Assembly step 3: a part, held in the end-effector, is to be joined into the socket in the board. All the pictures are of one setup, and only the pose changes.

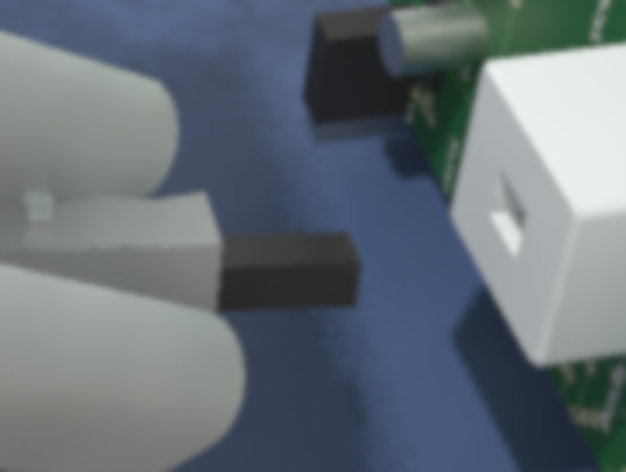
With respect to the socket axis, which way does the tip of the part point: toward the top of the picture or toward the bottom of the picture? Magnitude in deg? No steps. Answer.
down, 6°

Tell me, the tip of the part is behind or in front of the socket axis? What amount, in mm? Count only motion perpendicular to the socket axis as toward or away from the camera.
behind, 3.3 mm

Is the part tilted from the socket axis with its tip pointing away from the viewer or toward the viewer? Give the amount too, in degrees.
toward, 4°
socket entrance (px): [508, 213]
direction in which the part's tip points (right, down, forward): [1.00, -0.02, 0.09]

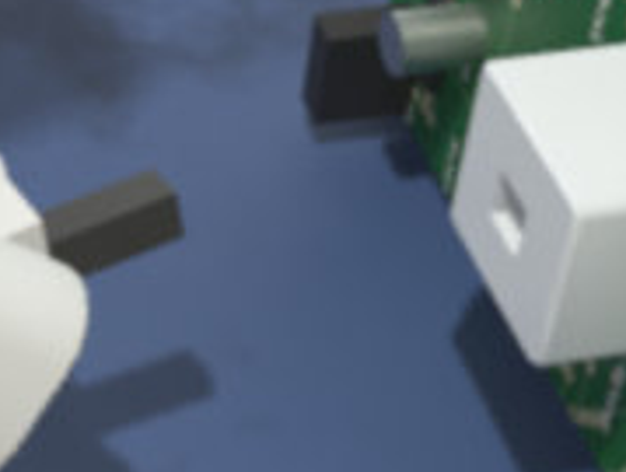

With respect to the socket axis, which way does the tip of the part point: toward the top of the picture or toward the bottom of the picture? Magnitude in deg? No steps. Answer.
up, 14°

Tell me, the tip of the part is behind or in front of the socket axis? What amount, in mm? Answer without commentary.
behind, 3.7 mm

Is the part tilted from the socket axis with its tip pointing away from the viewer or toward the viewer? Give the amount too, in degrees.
away, 2°
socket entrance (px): [508, 213]
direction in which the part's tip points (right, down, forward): [0.91, -0.33, 0.25]

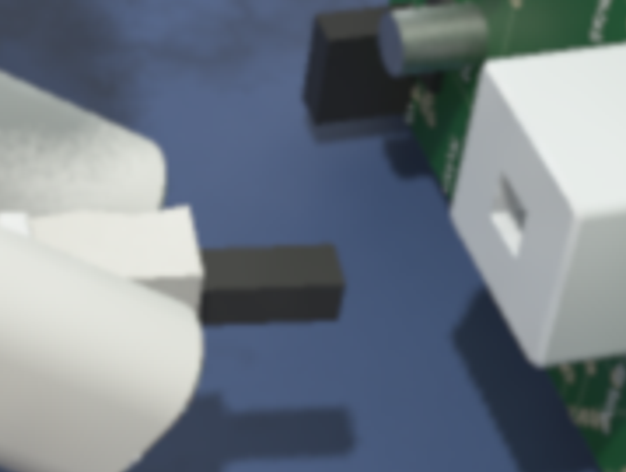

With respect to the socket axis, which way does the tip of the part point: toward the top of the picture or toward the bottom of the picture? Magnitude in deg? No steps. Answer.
down, 6°

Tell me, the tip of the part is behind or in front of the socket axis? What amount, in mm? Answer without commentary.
behind, 0.7 mm

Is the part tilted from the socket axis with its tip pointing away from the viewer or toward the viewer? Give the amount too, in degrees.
toward, 5°
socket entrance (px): [508, 213]
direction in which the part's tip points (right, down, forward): [1.00, -0.02, 0.08]

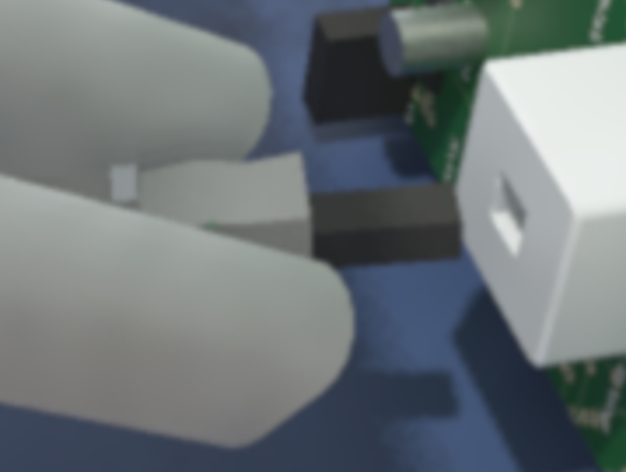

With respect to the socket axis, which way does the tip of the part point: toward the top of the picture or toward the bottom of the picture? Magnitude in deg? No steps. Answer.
down, 4°

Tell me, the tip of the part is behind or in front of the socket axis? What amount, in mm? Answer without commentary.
in front, 1.2 mm

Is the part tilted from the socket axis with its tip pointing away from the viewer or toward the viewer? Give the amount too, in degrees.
toward, 16°
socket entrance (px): [508, 213]
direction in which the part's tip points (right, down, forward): [0.99, -0.09, -0.09]

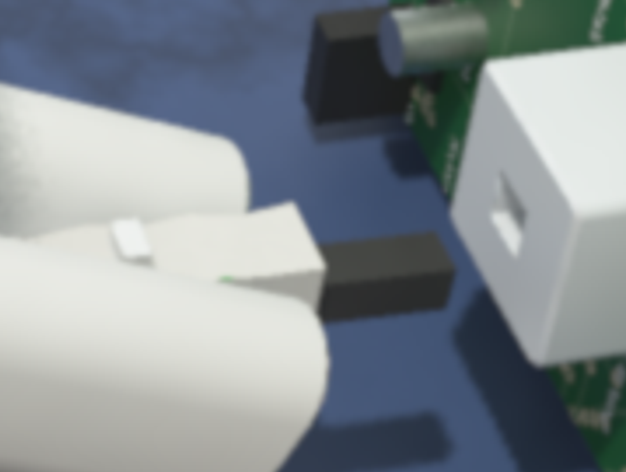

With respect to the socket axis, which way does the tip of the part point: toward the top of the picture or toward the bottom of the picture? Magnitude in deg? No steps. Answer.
down, 1°

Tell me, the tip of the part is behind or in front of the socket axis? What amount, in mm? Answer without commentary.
in front, 3.0 mm

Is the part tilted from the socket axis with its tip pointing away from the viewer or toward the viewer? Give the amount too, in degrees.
away, 2°
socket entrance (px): [508, 213]
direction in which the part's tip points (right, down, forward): [0.98, -0.08, 0.21]

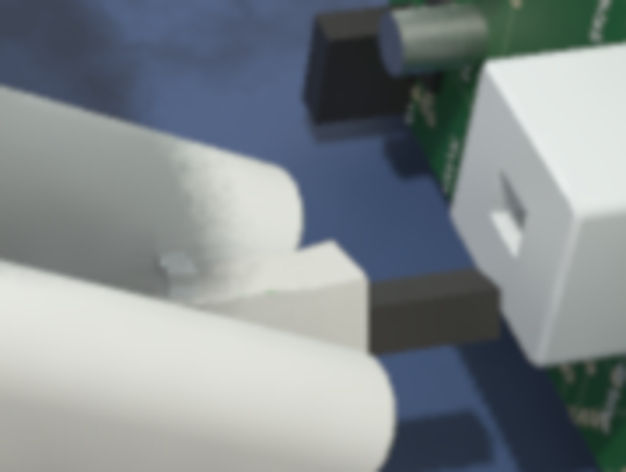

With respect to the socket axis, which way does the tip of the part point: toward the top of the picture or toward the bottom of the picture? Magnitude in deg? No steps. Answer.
0°

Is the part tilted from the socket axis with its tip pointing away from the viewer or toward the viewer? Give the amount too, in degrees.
0°
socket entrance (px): [508, 213]
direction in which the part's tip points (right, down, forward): [0.98, -0.11, 0.18]

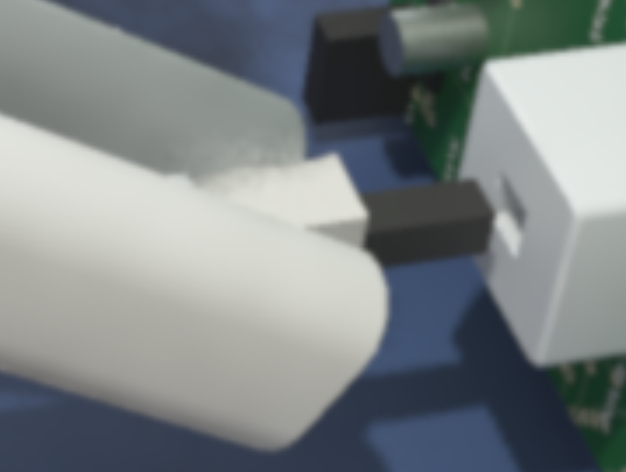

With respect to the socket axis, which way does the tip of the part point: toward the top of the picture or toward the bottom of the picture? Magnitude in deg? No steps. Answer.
0°

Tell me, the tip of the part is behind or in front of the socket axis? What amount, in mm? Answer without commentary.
behind, 0.1 mm

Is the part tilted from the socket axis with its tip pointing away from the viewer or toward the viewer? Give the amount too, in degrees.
0°
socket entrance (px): [508, 213]
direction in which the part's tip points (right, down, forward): [0.98, -0.11, 0.18]

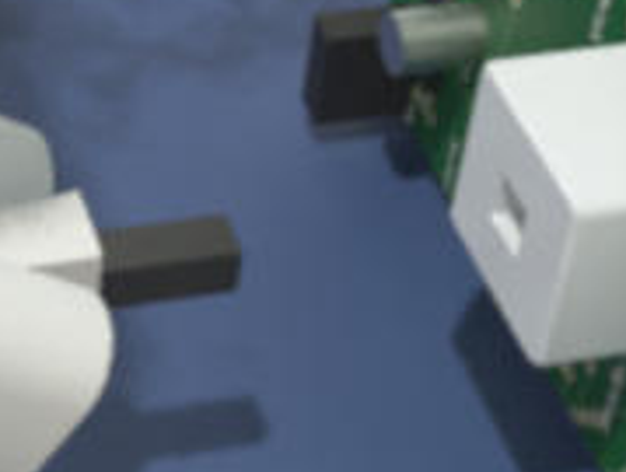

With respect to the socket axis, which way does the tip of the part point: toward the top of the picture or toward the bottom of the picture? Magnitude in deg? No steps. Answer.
0°

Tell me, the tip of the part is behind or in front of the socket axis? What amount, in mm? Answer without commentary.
0.0 mm

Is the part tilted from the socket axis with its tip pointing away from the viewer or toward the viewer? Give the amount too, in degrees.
0°
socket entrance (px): [508, 213]
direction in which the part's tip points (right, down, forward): [0.98, -0.11, 0.18]
